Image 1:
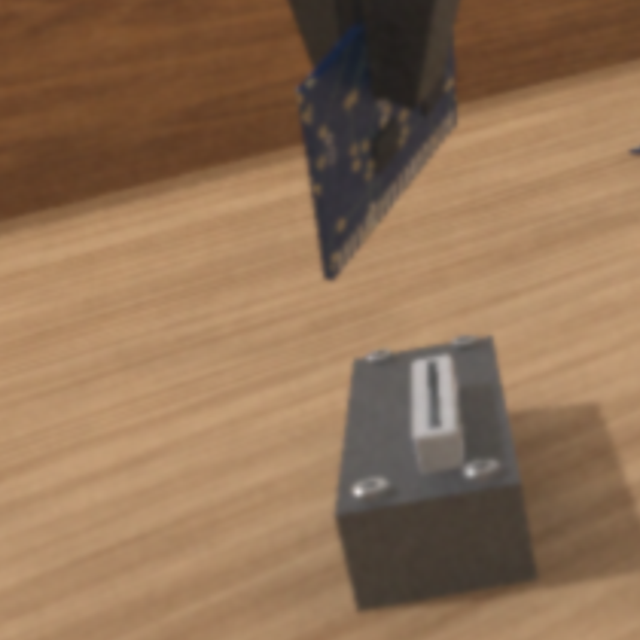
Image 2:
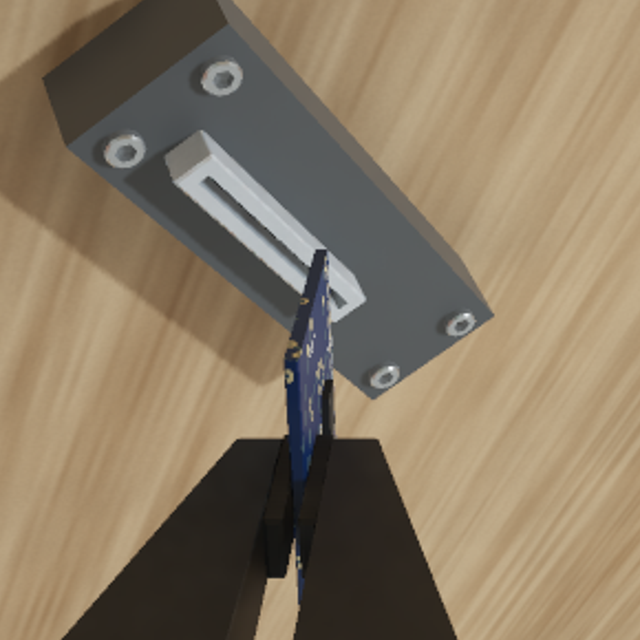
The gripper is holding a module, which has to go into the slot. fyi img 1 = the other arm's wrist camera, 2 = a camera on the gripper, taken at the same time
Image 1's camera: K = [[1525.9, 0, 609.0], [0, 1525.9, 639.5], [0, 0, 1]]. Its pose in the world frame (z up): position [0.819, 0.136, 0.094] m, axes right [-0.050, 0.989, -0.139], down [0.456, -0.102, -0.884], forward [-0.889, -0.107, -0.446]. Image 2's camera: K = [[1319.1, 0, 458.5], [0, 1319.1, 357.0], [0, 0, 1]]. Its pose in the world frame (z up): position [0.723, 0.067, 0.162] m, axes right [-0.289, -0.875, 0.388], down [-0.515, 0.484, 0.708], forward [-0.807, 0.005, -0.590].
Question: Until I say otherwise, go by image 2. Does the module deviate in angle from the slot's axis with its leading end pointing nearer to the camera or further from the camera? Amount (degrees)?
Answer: 30 degrees further
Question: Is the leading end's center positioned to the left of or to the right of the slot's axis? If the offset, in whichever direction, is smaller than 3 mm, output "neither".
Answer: neither
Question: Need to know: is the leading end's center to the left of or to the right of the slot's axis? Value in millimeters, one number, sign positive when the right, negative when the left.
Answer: -1.9
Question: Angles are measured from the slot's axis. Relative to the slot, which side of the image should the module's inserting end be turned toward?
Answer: Left
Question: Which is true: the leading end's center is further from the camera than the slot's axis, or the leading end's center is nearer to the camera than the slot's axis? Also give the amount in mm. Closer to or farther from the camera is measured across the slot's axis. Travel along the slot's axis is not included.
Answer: 6.2 mm nearer
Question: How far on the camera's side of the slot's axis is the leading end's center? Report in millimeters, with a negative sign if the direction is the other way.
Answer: 6.2
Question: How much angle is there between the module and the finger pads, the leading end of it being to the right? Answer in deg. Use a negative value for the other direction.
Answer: 0
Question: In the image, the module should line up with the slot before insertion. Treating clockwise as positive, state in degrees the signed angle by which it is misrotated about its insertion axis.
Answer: +33°
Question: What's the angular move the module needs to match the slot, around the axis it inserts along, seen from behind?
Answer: 33 degrees counterclockwise
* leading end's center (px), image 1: [393, 199]
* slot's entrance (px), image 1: [433, 392]
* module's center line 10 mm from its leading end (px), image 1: [388, 146]
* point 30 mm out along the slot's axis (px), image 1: [396, 209]
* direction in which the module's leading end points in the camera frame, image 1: [-0.05, 0.52, 0.85]
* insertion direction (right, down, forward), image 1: [0.14, 0.88, 0.45]
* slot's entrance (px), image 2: [278, 247]
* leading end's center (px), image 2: [327, 385]
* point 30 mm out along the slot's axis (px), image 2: [345, 390]
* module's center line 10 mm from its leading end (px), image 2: [320, 420]
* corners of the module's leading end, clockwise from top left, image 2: [315, 249], [327, 249], [339, 509], [327, 509]
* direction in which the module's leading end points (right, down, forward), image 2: [0.00, -0.42, 0.91]
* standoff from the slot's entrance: 32.7 mm
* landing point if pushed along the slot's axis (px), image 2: [255, 226]
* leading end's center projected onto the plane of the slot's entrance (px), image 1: [434, 404]
